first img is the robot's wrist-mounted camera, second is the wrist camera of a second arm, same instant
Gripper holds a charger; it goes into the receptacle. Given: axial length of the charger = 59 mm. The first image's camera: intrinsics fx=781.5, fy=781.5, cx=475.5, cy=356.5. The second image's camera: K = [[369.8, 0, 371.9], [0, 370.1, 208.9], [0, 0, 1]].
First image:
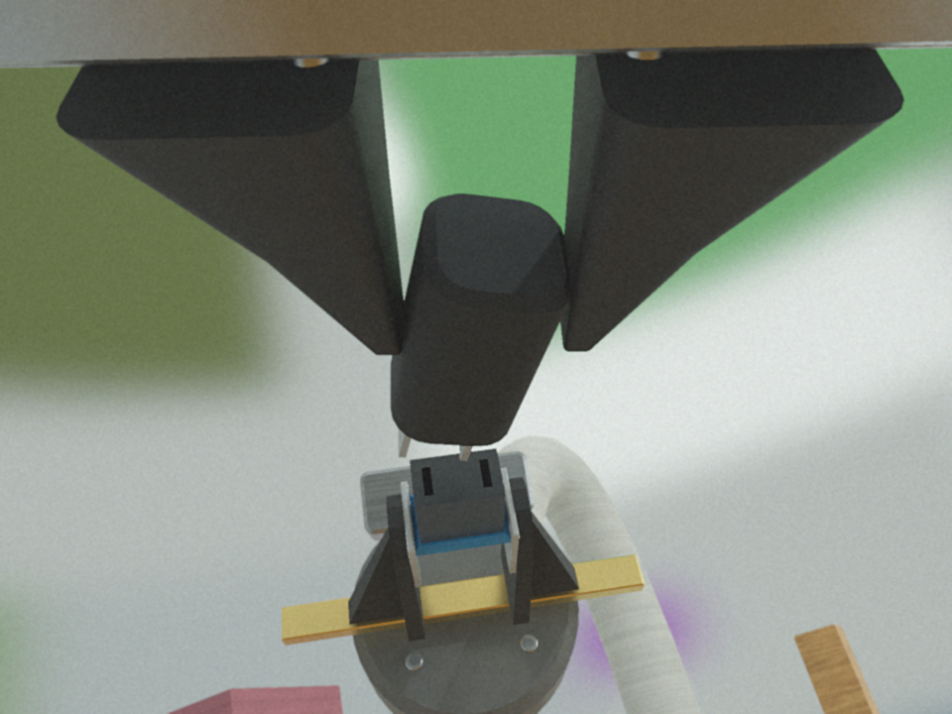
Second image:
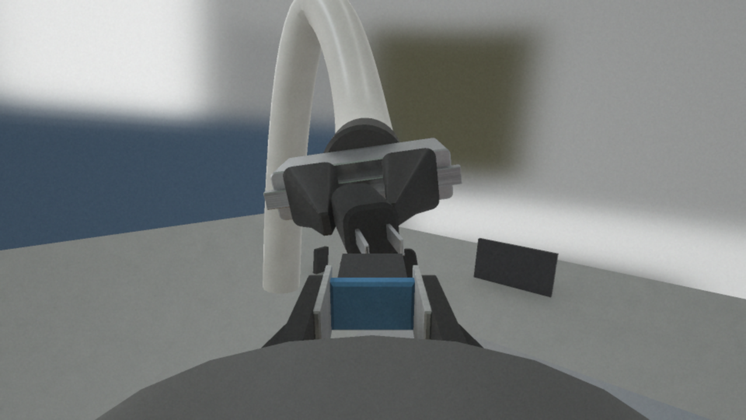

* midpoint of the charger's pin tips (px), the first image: (432, 446)
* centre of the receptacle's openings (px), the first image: (456, 477)
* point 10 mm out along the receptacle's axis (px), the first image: (455, 455)
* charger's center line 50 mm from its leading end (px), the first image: (486, 283)
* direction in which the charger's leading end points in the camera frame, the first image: [-0.21, 0.60, 0.77]
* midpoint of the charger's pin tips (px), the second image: (385, 251)
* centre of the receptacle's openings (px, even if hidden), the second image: (372, 269)
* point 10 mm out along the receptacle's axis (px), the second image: (372, 257)
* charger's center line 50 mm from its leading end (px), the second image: (358, 211)
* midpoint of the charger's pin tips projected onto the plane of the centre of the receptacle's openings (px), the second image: (386, 262)
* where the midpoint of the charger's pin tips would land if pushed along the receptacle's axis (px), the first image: (434, 469)
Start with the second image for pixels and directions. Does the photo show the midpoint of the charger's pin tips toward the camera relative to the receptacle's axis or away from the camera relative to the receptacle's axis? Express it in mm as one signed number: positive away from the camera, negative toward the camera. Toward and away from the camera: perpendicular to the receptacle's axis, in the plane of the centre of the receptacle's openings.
-2.3
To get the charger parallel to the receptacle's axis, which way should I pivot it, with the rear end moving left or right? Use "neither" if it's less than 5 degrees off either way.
right
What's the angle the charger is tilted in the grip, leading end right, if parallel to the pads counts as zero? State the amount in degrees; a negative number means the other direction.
13
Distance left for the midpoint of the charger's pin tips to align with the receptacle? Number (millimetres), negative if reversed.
4.6
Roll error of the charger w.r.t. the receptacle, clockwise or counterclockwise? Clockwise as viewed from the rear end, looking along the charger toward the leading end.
clockwise
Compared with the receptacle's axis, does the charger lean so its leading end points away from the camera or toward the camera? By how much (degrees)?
away, 1 degree
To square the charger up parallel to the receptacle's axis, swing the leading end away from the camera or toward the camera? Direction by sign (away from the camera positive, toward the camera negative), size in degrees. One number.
-1
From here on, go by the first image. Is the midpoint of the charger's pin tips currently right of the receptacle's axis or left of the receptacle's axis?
left
